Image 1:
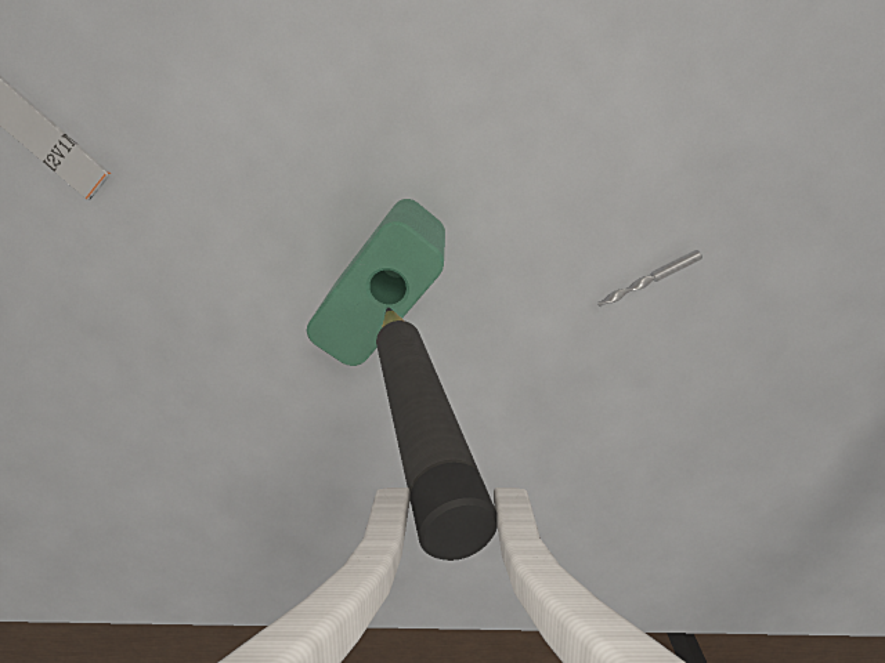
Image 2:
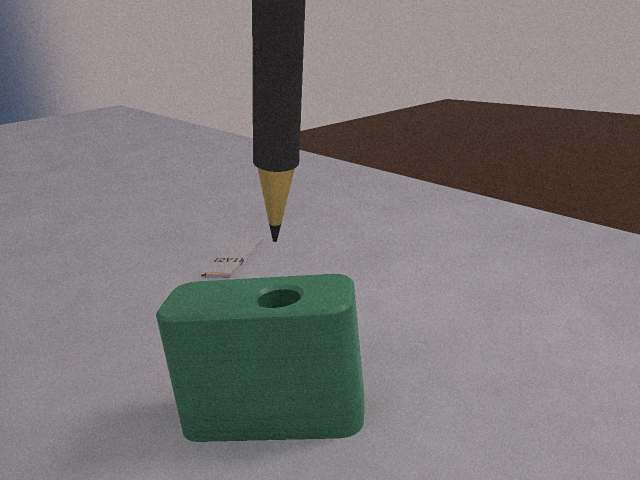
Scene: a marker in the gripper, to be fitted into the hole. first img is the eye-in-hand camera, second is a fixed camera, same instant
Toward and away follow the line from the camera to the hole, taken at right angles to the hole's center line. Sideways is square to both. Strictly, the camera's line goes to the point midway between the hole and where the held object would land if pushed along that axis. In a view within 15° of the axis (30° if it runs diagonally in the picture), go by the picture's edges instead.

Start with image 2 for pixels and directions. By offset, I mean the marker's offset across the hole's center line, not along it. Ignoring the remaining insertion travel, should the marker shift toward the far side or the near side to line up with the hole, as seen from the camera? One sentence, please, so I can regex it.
It should shift toward the far side.
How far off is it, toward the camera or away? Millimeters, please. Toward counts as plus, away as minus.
+3 mm
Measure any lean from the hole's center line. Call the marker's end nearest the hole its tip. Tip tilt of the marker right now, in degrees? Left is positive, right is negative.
+7°
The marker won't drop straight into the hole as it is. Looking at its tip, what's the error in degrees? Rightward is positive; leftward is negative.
-7°
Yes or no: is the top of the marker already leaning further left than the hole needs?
no
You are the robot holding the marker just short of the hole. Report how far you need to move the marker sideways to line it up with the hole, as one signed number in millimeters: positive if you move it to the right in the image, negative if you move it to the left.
-2 mm
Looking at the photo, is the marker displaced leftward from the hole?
No
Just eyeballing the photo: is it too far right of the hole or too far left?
It's too far right.
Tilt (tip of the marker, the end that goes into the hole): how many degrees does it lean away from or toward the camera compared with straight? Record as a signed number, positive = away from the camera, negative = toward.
12°
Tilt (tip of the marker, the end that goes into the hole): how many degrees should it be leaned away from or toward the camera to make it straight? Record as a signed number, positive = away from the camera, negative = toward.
-12°
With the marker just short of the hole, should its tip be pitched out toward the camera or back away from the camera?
Out toward the camera
